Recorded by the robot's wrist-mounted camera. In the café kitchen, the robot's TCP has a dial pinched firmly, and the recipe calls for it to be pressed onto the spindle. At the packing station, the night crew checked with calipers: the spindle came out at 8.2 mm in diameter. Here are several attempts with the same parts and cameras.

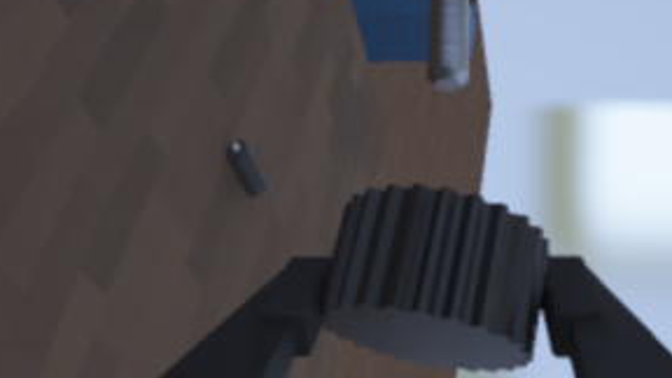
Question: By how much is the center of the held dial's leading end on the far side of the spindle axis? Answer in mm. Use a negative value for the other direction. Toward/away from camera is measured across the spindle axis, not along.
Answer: -7.9
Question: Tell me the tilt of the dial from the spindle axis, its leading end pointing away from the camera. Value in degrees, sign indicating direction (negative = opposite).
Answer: +3
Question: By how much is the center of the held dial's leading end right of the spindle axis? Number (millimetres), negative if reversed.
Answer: -0.1
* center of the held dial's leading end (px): (446, 232)
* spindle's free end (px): (447, 84)

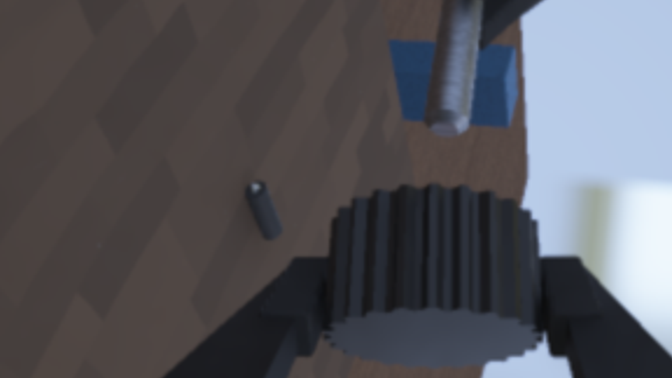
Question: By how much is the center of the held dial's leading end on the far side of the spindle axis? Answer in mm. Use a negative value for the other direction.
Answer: +1.6
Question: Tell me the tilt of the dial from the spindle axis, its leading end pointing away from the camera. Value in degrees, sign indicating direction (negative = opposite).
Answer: +1
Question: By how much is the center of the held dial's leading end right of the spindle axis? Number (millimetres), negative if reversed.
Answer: +0.5
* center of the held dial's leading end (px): (434, 231)
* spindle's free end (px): (445, 129)

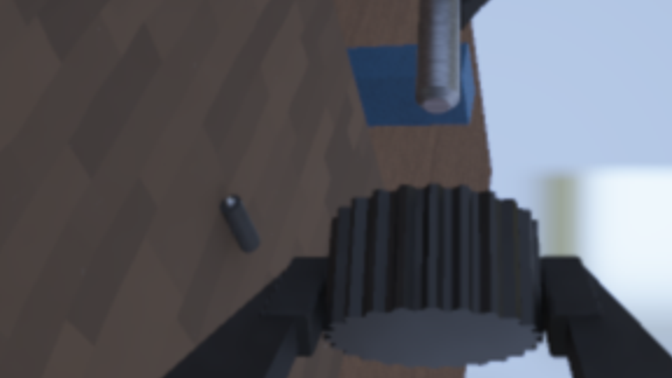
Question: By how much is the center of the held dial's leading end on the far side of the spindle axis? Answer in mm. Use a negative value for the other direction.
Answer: 0.0
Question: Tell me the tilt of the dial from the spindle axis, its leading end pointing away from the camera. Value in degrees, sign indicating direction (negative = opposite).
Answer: 0
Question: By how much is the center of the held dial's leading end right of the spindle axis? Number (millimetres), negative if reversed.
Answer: 0.0
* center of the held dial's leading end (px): (434, 231)
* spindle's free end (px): (436, 105)

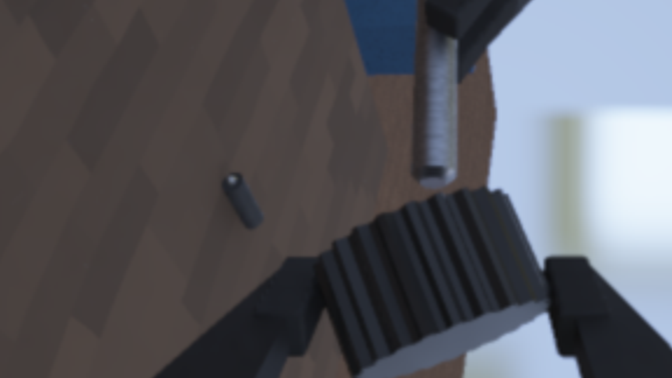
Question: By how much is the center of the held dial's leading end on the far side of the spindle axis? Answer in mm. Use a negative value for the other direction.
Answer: -4.8
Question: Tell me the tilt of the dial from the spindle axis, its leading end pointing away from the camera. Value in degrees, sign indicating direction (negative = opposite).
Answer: -2
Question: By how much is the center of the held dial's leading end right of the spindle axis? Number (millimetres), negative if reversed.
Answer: -3.5
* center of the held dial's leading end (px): (412, 237)
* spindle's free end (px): (433, 183)
